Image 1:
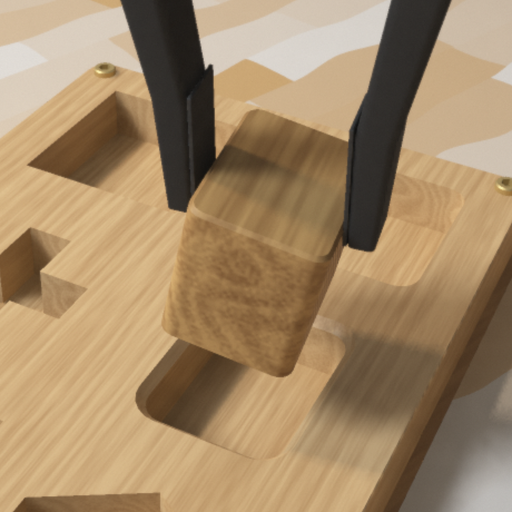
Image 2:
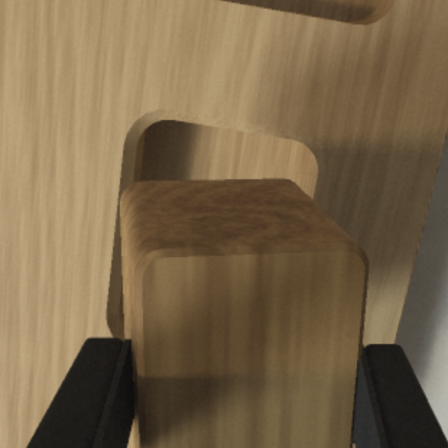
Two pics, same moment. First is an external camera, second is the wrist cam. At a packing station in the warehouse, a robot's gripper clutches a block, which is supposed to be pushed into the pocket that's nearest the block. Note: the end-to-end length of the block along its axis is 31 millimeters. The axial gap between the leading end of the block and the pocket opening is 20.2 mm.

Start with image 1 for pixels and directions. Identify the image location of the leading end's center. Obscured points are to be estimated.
[251, 297]
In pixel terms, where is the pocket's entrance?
[249, 367]
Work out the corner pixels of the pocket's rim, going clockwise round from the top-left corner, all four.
[227, 290], [353, 333], [275, 459], [135, 405]
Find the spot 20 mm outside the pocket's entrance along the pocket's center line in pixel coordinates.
[252, 294]
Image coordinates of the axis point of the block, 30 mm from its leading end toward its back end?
[285, 182]
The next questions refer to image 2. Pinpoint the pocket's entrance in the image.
[215, 247]
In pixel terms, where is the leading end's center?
[211, 295]
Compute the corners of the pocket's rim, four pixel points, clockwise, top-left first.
[139, 116], [324, 146], [282, 364], [114, 340]
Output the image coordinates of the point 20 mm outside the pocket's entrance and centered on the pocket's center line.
[210, 287]
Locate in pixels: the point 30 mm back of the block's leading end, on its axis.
[251, 389]
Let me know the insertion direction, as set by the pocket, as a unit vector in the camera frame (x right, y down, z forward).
[-0.02, -0.37, 0.93]
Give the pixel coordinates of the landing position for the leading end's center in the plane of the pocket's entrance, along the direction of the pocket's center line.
[215, 255]
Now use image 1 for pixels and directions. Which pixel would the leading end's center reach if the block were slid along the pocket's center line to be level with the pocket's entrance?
[247, 372]
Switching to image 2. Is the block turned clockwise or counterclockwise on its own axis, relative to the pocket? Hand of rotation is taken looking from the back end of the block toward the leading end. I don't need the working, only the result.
Counterclockwise
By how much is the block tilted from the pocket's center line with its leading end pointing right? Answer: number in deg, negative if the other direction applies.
-11
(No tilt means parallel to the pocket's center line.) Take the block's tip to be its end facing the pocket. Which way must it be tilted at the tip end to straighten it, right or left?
right
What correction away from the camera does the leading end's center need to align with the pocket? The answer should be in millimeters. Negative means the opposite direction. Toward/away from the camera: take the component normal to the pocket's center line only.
-1.3
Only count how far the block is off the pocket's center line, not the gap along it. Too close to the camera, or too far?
Too far.
